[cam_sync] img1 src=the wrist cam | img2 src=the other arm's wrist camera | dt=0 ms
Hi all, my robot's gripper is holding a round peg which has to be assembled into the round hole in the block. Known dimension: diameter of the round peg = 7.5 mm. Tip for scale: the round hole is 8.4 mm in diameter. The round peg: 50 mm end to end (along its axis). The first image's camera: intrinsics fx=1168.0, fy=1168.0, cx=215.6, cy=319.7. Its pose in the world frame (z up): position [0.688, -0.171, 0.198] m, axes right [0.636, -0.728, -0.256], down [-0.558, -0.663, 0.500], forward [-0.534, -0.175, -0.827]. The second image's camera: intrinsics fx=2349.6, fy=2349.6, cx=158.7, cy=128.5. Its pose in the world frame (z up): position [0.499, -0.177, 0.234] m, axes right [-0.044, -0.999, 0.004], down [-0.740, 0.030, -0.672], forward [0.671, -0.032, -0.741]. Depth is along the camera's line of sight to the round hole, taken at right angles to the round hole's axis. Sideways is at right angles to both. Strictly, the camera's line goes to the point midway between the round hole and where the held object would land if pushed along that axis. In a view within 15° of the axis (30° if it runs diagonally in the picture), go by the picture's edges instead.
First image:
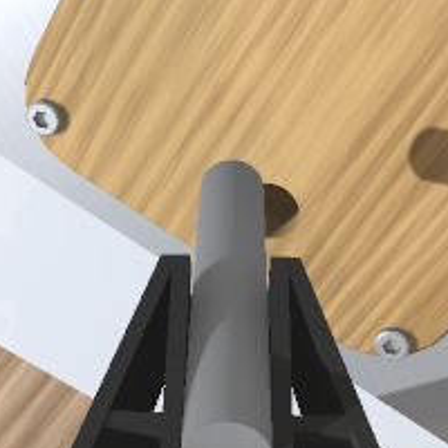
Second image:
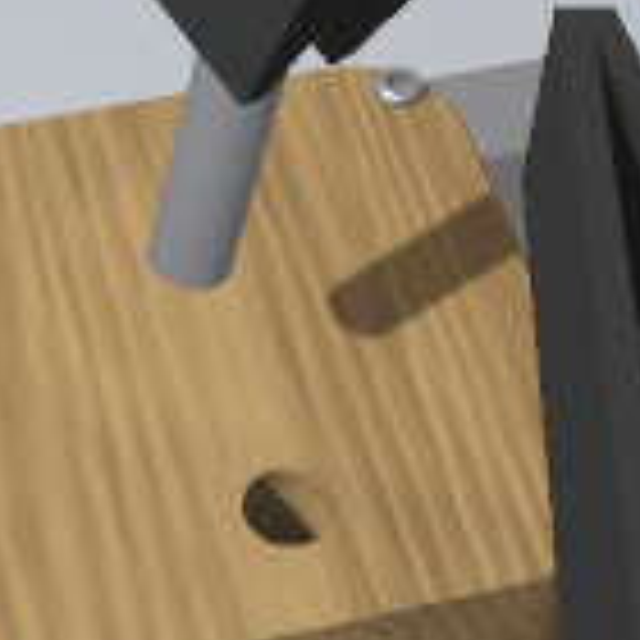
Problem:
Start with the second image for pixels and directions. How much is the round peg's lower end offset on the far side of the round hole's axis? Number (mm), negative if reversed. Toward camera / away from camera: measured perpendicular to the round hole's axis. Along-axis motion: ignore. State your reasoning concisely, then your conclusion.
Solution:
The second image: tip at (189, 260), round hole at (288, 506)
The first image: tip at (231, 189), round hole at (269, 211)
Let g be the gap along the axis, d the offset away from the second image's camera, and s the offset to the right in the second image
s ≈ -9.8 mm
In the second image it looks 20.0 mm out along the axis: 0.55 g + 0.84 d + 0.03 s = 20.0
In the first image it looks -0.3 mm out along the axis: 0.47 g - 0.8 d + 0.36 s = -0.3
Solving: g = 22.7 mm, d = 9.3 mm
Final answer: 9.3

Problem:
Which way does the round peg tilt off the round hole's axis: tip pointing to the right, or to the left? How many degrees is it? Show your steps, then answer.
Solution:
Tip at (189, 260)
10 mm back along its center line: (212, 172)
If it were straight, that would be at (191, 183)
The difference has a component of 20.9 px to the right
At about 12.09 px/mm, that's 20.9 / 12.09 = 1.7 mm
Its tail end leans asin(1.7 / 10) = 10° that way, so its tip points to the left
Final answer: 10° left

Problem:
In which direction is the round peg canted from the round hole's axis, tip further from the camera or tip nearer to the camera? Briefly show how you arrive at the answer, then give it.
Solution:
If it were straight, the round peg would be seen about 39° from end-on
It's seen about 49° from end-on
Its tail end leans 49 - 39 = 10° further from the camera, so its tip points nearer to the camera
Final answer: Nearer
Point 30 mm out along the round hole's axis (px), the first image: (213, 319)
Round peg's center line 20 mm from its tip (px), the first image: (230, 274)
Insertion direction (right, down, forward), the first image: [0.26, -0.50, 0.83]
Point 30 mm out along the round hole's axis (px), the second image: (305, 300)
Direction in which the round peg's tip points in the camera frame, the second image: [-0.19, 0.76, 0.62]
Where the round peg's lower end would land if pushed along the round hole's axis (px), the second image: (186, 415)
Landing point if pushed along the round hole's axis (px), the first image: (274, 119)
